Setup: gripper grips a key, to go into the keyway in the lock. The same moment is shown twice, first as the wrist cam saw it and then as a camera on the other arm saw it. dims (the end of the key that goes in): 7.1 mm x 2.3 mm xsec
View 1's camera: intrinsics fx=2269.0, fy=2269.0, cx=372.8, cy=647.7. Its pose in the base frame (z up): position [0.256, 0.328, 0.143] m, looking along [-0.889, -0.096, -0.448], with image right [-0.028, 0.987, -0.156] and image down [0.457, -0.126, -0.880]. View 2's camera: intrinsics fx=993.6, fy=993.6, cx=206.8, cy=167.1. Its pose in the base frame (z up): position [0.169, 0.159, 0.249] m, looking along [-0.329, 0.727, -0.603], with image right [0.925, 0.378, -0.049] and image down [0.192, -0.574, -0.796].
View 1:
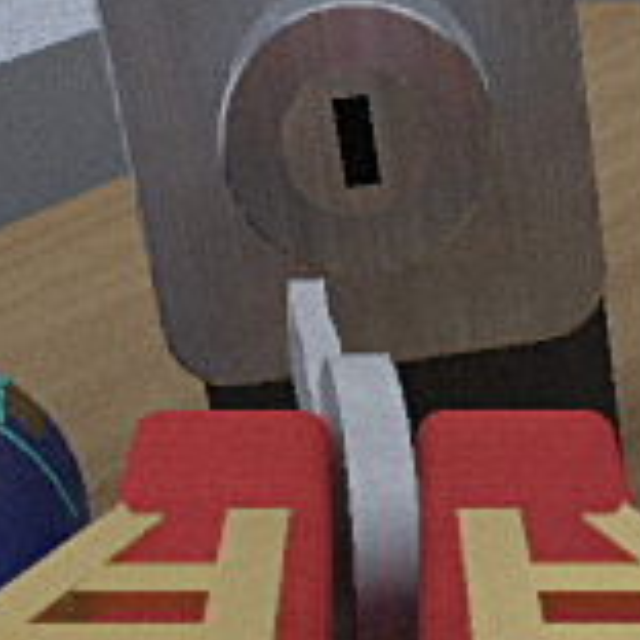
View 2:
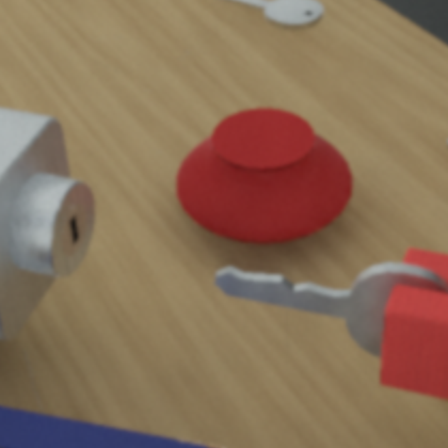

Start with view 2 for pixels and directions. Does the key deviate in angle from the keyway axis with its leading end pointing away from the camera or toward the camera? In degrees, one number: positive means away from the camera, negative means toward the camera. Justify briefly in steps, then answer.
If it were straight, the key would be seen about 74° from end-on
It's seen about 80° from end-on
Its back end leans 80 - 74 = 6° away from the camera, so its leading end points toward the camera
So: -6

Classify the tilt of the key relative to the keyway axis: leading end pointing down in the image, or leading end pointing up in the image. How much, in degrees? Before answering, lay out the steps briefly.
Leading end at (216, 277)
30 mm back along its center line: (347, 303)
If it were straight, that would be at (345, 305)
The difference has a component of 2.9 px up in the image
At about 4.56 px/mm, that's 2.9 / 4.56 = 0.6 mm
Its back end leans asin(0.6 / 30) = 1° that way, so its leading end points down in the image
So: 1 degree down

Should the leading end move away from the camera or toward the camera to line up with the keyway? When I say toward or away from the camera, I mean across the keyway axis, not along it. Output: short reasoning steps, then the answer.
View 2: leading end at (216, 277), keyway at (74, 229)
View 1: leading end at (303, 305), keyway at (356, 141)
Let g be the gap along the axis, d the offset away from view 2's camera, and s the offset downward in view 2
s ≈ 3.8 mm
In view 2 it looks 33.7 mm out along the axis: 0.91 g + 0.42 d = 33.7
In view 1 it looks -3.7 mm across the axis (right is positive): 0.81 d - 0.58 s = -3.7
Solving: g = 37.9 mm, d = -1.8 mm
So: away
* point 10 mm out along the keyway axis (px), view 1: (356, 172)
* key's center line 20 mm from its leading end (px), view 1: (329, 420)
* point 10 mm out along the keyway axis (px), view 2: (111, 237)
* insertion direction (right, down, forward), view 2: [-0.94, -0.17, 0.31]
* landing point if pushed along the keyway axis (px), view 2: (67, 244)
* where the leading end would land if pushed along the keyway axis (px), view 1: (313, 165)
